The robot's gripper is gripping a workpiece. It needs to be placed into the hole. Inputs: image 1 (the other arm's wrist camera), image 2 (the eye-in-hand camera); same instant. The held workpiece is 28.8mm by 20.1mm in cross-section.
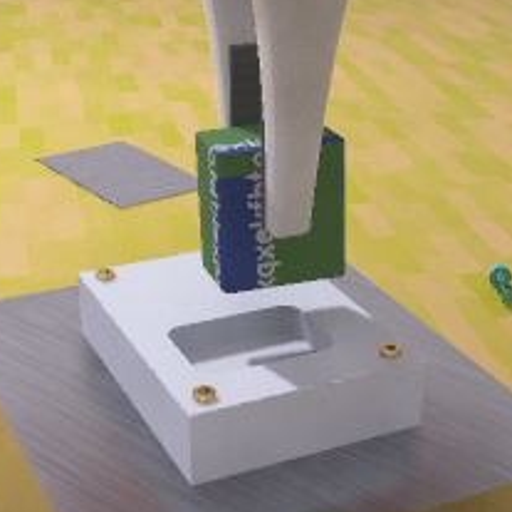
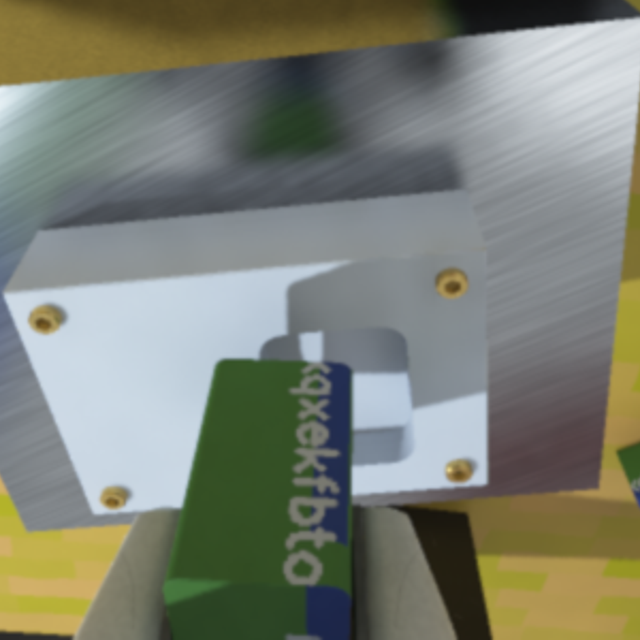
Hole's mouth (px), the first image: [250, 337]
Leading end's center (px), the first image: [273, 269]
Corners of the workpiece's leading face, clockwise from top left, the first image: [200, 263], [316, 246], [348, 276], [224, 295]
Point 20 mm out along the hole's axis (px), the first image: [250, 255]
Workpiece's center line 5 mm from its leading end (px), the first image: [272, 248]
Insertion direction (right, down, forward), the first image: [-0.02, 0.89, 0.46]
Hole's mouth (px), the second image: [340, 403]
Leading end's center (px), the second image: [285, 427]
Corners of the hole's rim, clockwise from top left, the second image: [255, 337], [405, 324], [416, 461], [283, 471]
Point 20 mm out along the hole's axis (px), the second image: [344, 512]
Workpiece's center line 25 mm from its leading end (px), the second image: [266, 601]
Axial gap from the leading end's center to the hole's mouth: 11.8 mm
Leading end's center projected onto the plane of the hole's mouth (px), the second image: [288, 368]
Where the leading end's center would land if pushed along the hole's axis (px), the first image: [272, 316]

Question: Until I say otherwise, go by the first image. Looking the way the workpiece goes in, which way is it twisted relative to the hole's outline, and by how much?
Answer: Clockwise, 7°

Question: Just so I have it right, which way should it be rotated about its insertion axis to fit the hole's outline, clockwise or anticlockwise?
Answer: Anticlockwise

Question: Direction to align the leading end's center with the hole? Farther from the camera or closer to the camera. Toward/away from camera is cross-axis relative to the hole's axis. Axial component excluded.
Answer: Closer

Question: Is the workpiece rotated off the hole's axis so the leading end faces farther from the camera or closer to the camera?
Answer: Closer

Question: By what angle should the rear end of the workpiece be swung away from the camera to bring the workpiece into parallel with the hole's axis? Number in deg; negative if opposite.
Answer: -3

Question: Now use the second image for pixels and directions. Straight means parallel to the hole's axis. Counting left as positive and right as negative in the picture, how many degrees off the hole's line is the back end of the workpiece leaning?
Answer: 3°

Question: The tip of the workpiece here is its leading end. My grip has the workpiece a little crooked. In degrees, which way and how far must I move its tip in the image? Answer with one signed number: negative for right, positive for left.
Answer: 3°
